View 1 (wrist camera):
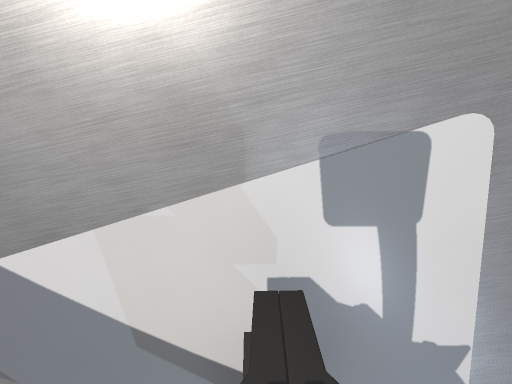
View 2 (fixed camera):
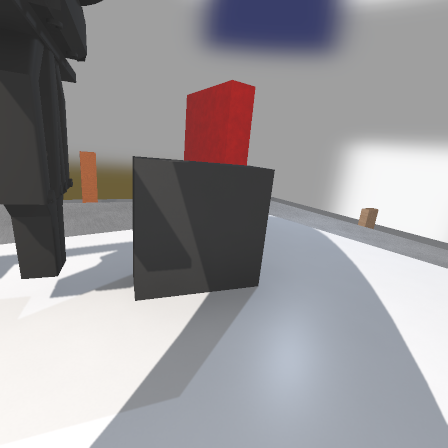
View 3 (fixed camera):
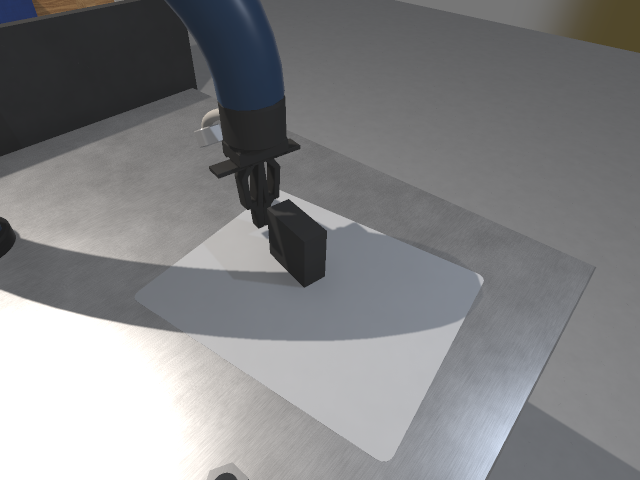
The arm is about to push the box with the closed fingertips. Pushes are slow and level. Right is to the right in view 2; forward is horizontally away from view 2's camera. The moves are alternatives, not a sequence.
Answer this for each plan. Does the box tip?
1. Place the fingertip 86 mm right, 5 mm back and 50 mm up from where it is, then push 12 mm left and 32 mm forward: Yes.
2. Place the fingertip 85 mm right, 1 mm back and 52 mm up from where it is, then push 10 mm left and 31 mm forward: Yes.
